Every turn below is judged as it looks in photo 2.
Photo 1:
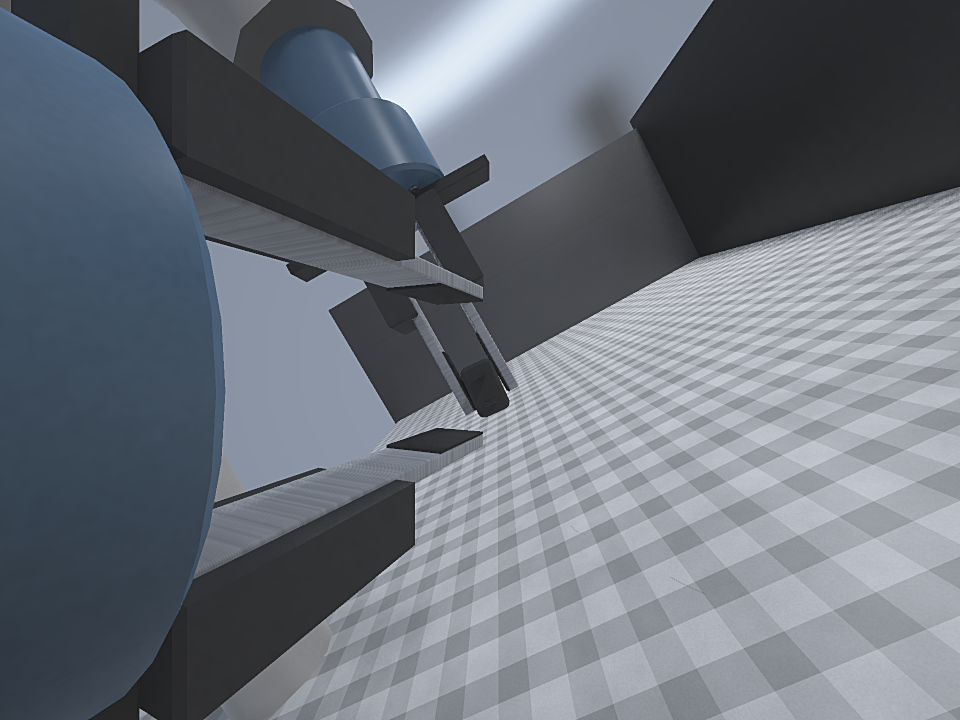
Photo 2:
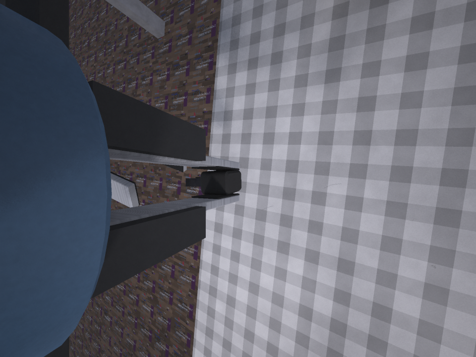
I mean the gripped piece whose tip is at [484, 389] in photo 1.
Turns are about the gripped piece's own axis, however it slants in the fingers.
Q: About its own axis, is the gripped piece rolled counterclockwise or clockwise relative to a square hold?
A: Counterclockwise
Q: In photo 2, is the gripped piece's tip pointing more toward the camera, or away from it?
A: Away
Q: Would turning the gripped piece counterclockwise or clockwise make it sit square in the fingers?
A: Clockwise
